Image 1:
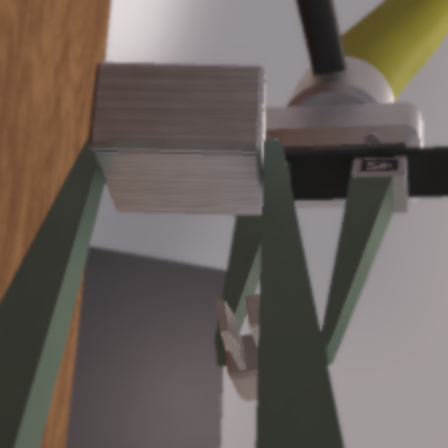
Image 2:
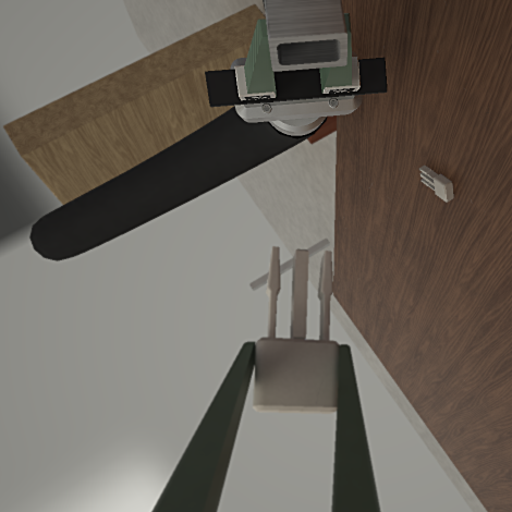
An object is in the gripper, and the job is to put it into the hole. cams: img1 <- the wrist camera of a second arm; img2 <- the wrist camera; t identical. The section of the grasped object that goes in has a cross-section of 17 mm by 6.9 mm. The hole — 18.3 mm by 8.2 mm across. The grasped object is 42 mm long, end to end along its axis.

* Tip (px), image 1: (255, 309)
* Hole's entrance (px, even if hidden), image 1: (191, 175)
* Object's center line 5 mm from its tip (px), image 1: (258, 318)
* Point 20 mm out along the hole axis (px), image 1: (200, 216)
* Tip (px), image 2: (300, 253)
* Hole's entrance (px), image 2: (309, 52)
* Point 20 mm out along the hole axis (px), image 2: (316, 107)
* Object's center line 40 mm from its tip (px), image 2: (295, 405)
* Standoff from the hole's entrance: 6.14 cm
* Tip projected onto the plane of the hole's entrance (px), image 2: (280, 71)
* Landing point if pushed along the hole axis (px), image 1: (248, 215)
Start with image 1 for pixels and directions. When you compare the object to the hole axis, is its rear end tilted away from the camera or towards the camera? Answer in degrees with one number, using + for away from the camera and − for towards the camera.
-10
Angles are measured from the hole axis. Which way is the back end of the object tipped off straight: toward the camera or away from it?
The back end is tipped toward the camera.
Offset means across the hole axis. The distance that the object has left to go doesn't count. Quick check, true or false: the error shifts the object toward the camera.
True
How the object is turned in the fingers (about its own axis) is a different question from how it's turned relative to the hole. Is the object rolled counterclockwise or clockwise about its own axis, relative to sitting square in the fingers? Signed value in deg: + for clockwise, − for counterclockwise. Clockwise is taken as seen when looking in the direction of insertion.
11
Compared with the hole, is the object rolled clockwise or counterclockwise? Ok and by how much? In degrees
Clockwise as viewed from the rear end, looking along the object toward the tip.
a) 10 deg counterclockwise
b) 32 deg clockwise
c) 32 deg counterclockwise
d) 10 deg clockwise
d
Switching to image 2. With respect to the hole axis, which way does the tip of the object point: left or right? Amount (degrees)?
Right, 8 deg
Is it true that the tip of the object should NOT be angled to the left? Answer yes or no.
no
